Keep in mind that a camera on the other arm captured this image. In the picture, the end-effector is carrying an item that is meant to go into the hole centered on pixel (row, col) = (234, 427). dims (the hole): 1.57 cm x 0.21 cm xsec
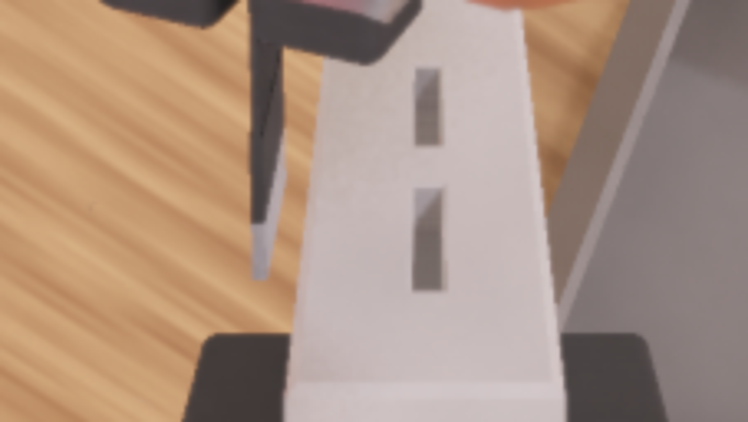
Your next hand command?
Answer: Move the item 11 mm right and 4 mm away from the camera. Then guide it straight in.
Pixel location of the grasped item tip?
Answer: (270, 226)
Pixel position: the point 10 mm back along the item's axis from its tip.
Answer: (266, 88)
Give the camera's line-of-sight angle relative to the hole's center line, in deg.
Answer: 63
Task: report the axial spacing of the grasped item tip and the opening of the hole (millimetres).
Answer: 3
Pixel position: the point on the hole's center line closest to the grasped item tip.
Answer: (427, 194)
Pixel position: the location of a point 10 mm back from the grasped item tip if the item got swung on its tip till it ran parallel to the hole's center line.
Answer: (265, 87)
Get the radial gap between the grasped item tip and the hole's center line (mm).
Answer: 11
